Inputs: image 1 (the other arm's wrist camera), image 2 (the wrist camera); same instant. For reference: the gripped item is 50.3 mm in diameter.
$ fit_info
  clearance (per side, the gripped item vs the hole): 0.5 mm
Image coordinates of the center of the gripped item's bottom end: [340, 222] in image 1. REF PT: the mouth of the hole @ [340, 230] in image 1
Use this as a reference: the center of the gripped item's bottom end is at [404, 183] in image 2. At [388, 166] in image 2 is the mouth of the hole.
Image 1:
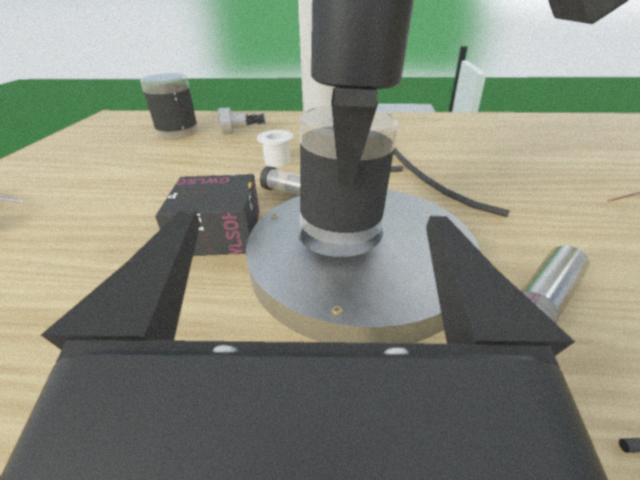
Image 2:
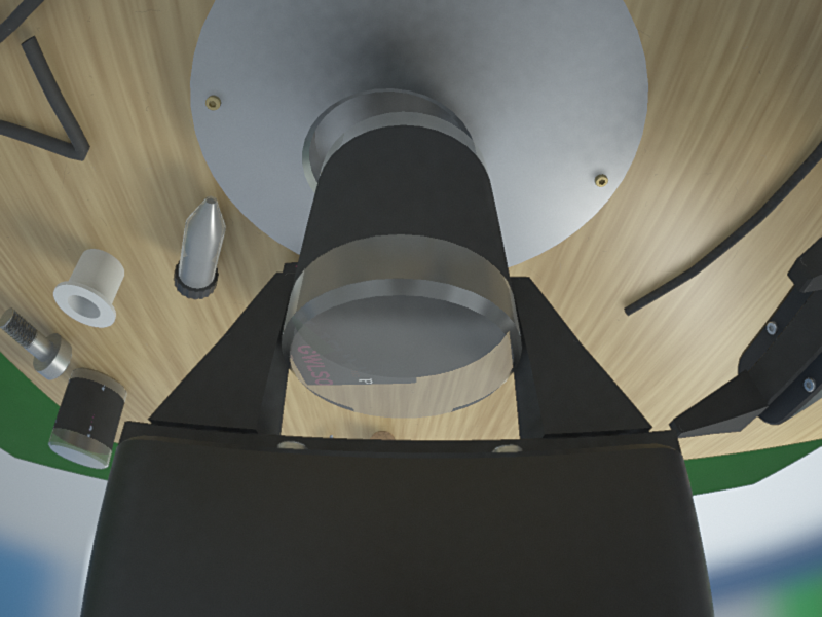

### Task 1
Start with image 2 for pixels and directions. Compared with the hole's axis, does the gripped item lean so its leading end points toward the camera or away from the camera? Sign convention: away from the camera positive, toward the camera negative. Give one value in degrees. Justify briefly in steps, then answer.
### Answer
If it were straight, the gripped item would be seen about 39° from end-on
It's seen about 35° from end-on
Its tail end leans 39 - 35 = 4° toward the camera, so its leading end points away from the camera
=> 4
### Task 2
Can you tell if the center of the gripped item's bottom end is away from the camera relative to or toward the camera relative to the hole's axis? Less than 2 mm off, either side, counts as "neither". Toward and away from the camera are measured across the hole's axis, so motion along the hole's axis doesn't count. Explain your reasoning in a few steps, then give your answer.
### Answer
Image 2: leading end at [404, 183], hole at [388, 166]
Image 1: leading end at [340, 222], hole at [340, 230]
Let g be the gap along the axis, d the offset away from image 2's camera, and s the offset to the right in image 2
s ≈ 5.1 mm
In image 2 it looks 4.9 mm out along the axis: 0.6 g + 0.8 d - 0.02 s = 4.9
In image 1 it looks 4.6 mm out along the axis: 0.83 g + 0.02 d - 0.56 s = 4.6
Solving: g = 9.0 mm, d = -0.5 mm
=> neither
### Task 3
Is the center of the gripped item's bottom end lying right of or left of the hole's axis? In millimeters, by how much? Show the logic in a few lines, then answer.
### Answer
Leading end at [404, 183], hole at [388, 166]
Gap along the axis ≈ 9.0 mm
Pushed straight in, it lands at [405, 165]
Its miss has a component of 16.3 px right
Scale that way ≈ 3.18 px/mm
Offset = 16.3 / 3.18 = 5.1 mm
=> right, 5.1 mm
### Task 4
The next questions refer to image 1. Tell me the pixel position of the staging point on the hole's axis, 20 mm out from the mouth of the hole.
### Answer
[340, 203]
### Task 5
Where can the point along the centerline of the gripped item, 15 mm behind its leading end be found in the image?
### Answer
[342, 201]
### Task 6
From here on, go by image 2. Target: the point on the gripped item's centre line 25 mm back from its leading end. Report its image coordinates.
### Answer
[403, 238]
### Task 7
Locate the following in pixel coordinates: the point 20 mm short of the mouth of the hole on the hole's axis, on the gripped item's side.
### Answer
[385, 207]
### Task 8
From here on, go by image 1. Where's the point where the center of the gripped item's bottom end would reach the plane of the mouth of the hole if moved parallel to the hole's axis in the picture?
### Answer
[340, 234]
